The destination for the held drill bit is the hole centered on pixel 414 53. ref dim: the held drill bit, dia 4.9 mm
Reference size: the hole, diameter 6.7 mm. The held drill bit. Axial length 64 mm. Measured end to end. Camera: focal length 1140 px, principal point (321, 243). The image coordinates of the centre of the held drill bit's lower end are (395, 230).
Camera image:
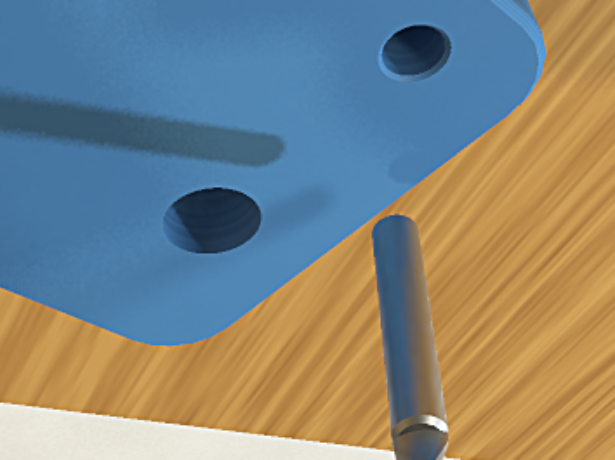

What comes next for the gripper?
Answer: Swing the held drill bit's rear end 5 degrees right and 12 degrees away from the camera, pivoting on its leading end. Shift the held drill bit 7 mm right and 13 mm towards the camera. Then guide it straight in.
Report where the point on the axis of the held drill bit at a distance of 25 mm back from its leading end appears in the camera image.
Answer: (416, 407)
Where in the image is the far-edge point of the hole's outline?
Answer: (420, 76)
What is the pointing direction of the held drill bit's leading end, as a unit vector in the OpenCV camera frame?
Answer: [-0.03, -0.63, 0.77]
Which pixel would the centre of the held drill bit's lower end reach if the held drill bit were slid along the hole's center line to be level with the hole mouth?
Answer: (375, 158)
